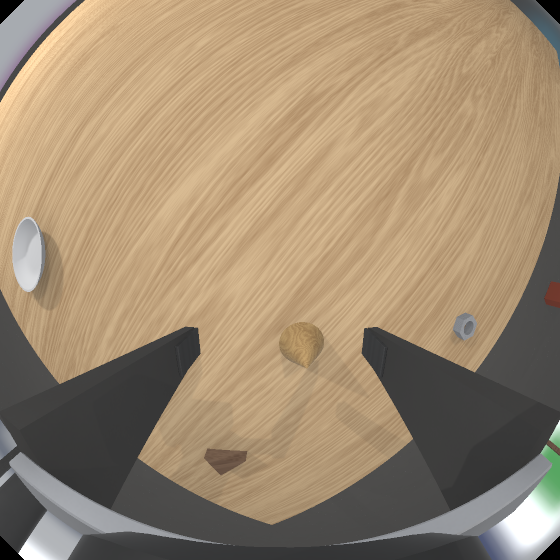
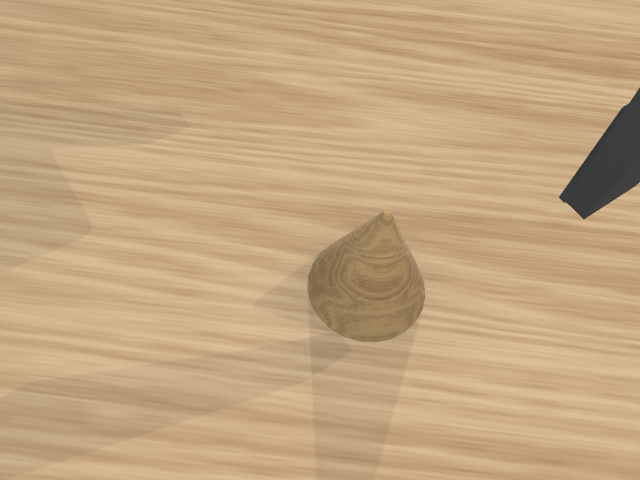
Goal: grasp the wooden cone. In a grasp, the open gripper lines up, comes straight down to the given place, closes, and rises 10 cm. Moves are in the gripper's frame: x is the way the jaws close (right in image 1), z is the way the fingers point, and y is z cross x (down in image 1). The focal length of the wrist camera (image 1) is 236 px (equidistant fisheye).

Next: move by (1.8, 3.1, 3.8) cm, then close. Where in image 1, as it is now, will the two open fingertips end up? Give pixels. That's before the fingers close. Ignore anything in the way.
(240, 360) and (363, 357)

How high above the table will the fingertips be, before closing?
3.7 cm

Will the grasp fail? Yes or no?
No

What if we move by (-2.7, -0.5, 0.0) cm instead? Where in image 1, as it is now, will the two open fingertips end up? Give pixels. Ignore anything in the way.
(161, 330) and (320, 334)

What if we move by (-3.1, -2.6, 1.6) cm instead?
(164, 293) and (311, 294)

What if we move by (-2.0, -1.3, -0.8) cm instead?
(162, 323) and (334, 326)

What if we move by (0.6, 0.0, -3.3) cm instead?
(190, 365) and (394, 363)

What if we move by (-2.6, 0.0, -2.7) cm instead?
(141, 353) and (329, 362)

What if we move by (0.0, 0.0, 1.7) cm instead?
(207, 331) and (354, 332)

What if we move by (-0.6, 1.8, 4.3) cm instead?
(211, 342) and (336, 342)
